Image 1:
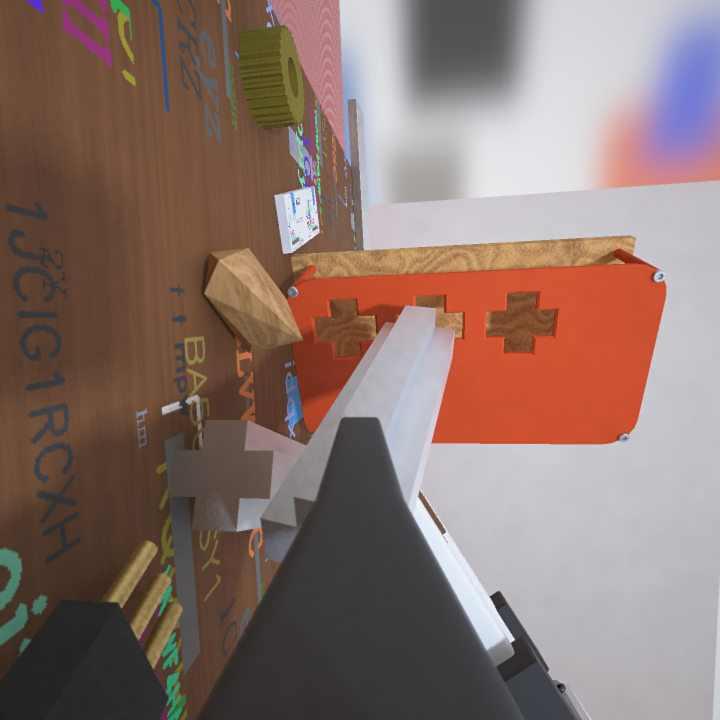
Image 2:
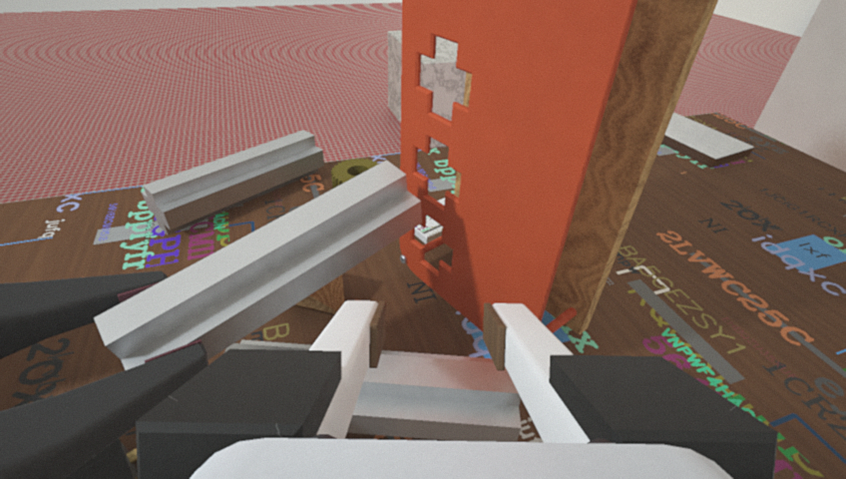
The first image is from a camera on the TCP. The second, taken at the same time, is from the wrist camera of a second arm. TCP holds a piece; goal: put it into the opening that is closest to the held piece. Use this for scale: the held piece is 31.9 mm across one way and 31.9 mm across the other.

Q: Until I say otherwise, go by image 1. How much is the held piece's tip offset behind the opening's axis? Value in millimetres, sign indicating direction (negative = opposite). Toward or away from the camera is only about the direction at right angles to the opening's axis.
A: -2.3
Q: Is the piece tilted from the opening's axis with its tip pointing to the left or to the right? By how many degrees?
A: 10 degrees right
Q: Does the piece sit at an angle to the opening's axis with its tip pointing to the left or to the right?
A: Right
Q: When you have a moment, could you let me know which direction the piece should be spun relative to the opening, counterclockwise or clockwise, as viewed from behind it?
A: Counterclockwise
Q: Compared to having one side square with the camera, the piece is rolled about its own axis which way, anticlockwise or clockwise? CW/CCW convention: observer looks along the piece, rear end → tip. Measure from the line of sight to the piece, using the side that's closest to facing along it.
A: Anticlockwise
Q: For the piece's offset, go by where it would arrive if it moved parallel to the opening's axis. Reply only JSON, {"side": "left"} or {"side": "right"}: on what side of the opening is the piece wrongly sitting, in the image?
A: {"side": "left"}
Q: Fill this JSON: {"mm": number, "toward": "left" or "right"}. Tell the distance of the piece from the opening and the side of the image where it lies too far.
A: {"mm": 5.5, "toward": "left"}
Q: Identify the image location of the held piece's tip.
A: [418, 339]
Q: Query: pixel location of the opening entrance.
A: [430, 327]
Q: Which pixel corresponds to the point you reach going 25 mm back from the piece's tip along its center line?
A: [408, 363]
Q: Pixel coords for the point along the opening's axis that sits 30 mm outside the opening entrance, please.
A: [431, 352]
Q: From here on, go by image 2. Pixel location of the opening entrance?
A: [435, 173]
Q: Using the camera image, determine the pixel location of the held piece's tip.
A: [398, 194]
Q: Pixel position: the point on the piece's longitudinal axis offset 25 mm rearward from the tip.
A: [354, 220]
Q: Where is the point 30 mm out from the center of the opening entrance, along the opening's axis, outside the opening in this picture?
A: [383, 193]
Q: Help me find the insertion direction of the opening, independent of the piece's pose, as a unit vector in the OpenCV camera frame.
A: [0.77, -0.37, 0.53]
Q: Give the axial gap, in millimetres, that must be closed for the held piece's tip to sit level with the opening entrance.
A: 19.7 mm
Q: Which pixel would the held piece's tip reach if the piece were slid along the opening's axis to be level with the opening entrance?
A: [431, 181]
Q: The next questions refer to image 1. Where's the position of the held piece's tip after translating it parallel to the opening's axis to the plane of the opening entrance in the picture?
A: [419, 323]
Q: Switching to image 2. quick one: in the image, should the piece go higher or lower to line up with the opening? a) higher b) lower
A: a
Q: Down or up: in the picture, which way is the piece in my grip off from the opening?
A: down
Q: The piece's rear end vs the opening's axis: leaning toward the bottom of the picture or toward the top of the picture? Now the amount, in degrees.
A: 8 degrees down
